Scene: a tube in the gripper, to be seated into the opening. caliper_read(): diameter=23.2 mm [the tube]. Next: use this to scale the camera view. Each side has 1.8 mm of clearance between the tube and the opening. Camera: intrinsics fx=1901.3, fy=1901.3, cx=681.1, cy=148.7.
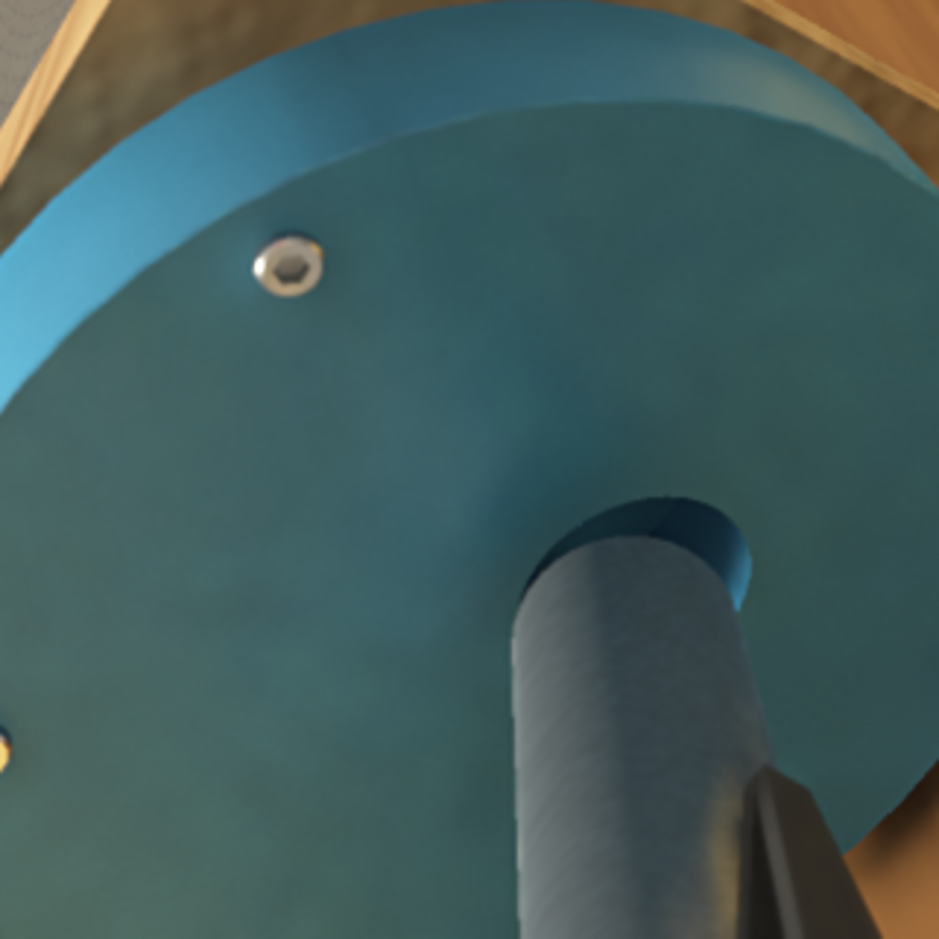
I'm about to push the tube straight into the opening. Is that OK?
Not yet. Tilt the tube's back end 8° right and 19° away from the camera, pivoting on its leading end. Shift the tube 2.9 mm right and 7.2 mm away from the camera. Then guide it straight in.
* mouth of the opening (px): (636, 596)
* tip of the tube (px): (626, 641)
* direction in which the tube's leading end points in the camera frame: [-0.10, -0.24, 0.97]
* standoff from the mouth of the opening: 12.1 mm
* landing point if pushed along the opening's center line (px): (590, 565)
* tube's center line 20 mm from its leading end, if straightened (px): (695, 787)
